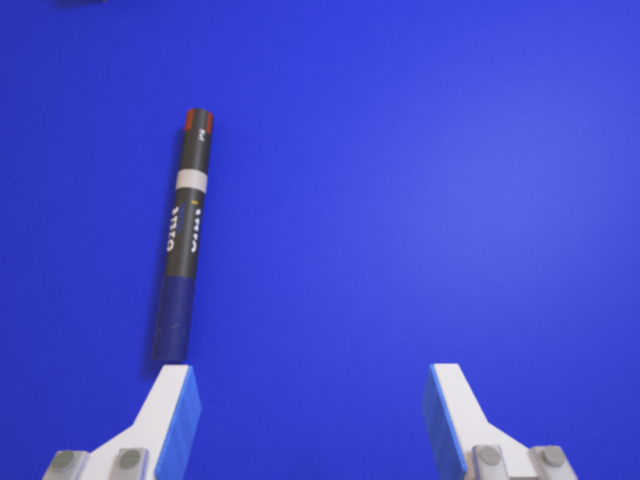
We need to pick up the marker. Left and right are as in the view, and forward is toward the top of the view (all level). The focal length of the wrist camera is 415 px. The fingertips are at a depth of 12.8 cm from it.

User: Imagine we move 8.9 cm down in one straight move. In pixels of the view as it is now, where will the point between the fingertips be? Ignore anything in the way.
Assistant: (311, 384)

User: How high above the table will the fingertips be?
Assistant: -0.4 cm

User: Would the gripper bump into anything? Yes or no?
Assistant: Yes
